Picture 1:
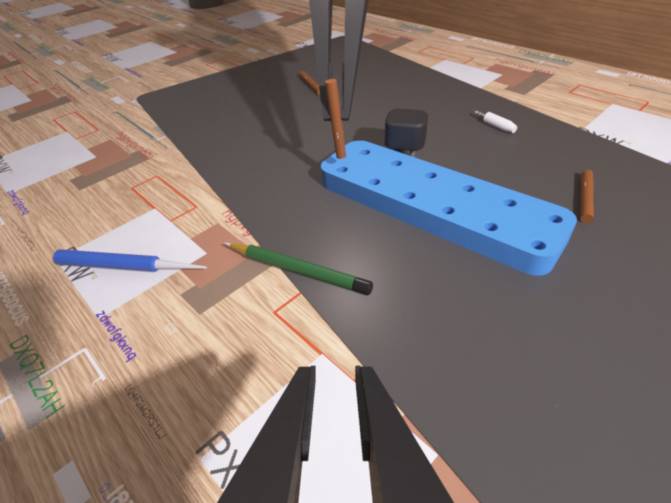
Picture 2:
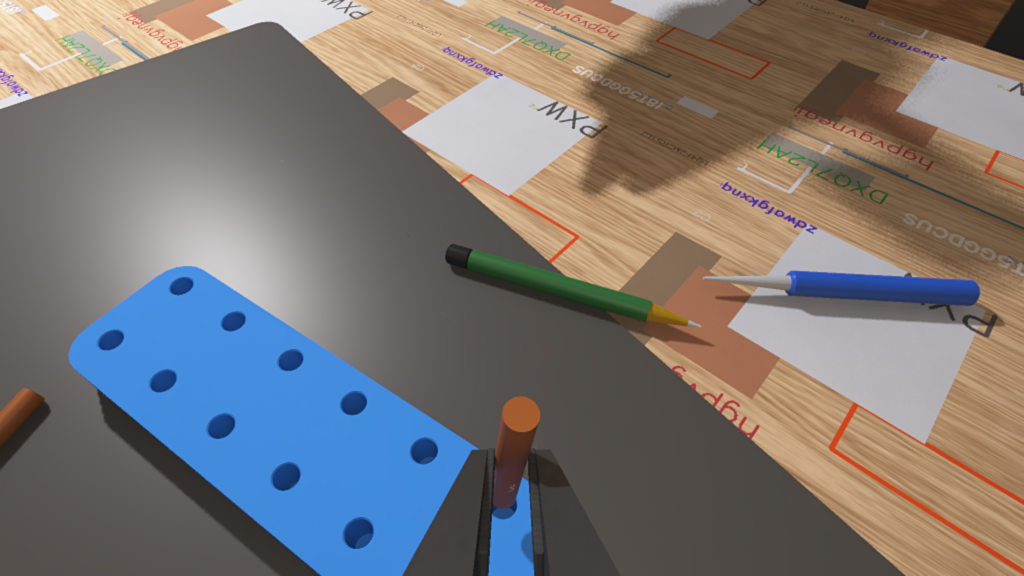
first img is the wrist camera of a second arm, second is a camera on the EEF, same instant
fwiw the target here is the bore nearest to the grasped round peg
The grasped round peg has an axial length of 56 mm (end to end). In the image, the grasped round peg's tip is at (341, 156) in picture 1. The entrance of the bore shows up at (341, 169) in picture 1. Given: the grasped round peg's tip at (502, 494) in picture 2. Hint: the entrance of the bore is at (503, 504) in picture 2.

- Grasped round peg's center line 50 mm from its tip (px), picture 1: (332, 90)
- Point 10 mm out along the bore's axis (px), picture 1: (341, 157)
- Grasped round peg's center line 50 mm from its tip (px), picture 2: (518, 425)
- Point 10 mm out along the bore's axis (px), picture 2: (502, 492)
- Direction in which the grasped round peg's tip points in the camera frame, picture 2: [-0.08, 0.57, 0.82]
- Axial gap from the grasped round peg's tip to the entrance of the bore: 10.5 mm
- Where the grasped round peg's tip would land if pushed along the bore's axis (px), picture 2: (503, 507)
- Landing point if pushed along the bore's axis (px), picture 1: (342, 168)
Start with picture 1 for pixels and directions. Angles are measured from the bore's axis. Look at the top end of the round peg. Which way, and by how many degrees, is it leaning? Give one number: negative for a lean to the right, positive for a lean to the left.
+4°
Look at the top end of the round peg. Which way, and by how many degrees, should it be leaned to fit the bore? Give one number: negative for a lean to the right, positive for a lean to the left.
-4°
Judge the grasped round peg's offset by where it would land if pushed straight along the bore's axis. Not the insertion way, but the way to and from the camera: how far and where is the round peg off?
0.8 mm too far from the camera
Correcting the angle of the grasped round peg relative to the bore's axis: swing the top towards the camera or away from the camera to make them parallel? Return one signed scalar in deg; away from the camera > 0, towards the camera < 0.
-4
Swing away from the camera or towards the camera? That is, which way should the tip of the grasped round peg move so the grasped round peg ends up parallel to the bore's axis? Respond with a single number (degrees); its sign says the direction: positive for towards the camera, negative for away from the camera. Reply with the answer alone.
-4
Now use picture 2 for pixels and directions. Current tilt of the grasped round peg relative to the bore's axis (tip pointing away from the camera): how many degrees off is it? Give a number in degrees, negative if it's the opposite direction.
3
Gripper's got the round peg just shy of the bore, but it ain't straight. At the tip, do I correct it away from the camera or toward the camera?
Toward
